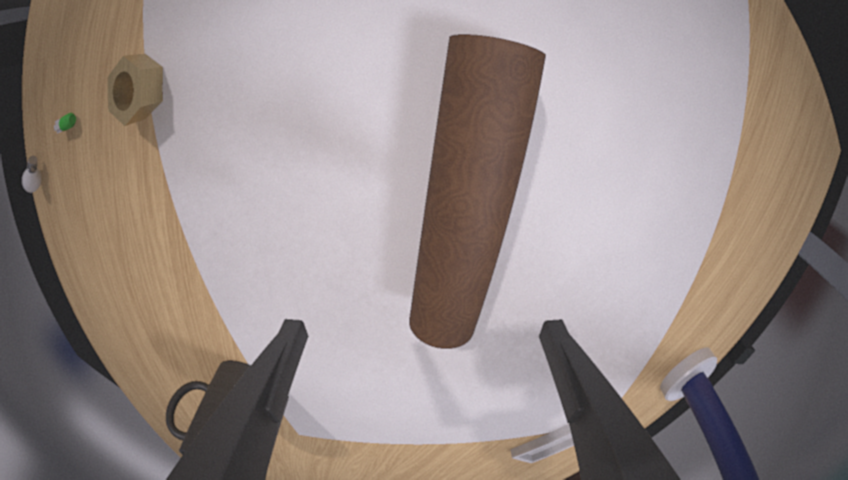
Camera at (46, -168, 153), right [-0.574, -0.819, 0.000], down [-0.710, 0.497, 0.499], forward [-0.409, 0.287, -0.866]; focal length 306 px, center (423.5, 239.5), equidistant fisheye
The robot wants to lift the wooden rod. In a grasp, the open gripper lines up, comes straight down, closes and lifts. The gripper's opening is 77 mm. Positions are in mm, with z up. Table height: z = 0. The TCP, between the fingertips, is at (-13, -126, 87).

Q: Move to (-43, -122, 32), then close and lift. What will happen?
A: It slips out of the fingers as they lift.

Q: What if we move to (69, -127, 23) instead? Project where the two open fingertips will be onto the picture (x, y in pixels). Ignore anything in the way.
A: (239, 108) and (403, 91)

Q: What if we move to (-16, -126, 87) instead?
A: (314, 334) and (543, 334)
